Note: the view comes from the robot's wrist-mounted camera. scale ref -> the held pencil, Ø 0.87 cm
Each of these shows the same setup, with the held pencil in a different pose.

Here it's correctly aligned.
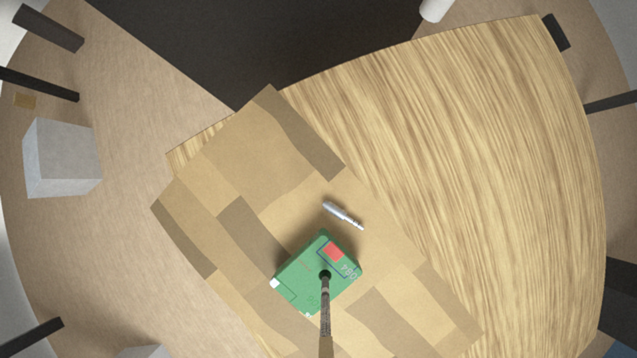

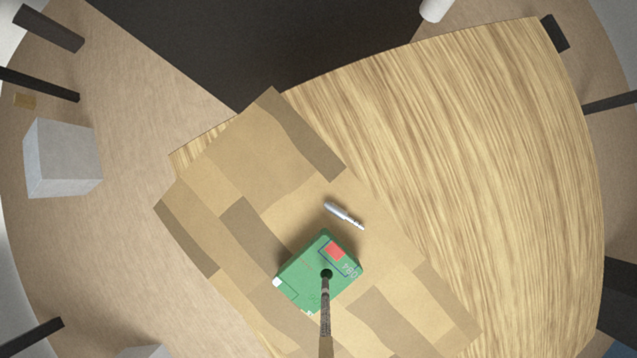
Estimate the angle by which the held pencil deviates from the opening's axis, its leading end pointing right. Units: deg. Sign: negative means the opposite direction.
0
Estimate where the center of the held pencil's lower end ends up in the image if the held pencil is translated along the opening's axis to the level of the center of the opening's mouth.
x=325, y=274
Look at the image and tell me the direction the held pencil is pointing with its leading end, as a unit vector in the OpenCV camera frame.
[0.02, 0.01, 1.00]

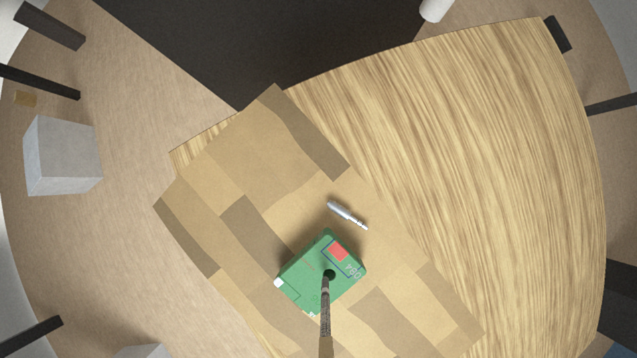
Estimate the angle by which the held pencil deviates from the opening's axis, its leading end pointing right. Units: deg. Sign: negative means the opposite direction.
0
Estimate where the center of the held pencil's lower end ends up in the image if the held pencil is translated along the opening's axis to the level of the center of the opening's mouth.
x=325, y=275
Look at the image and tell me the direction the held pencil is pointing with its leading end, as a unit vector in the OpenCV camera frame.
[0.02, 0.00, 1.00]

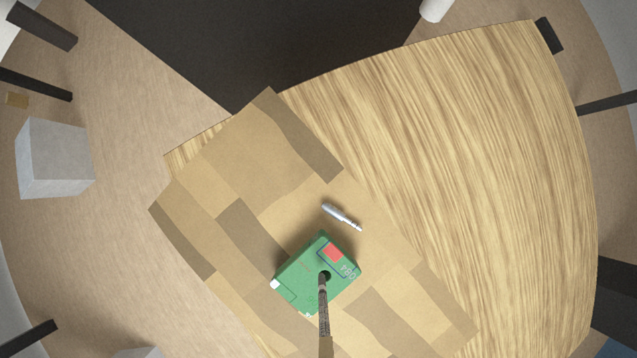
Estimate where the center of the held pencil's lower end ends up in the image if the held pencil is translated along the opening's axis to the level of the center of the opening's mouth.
x=321, y=270
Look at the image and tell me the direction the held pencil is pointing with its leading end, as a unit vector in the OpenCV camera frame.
[-0.01, -0.03, 1.00]
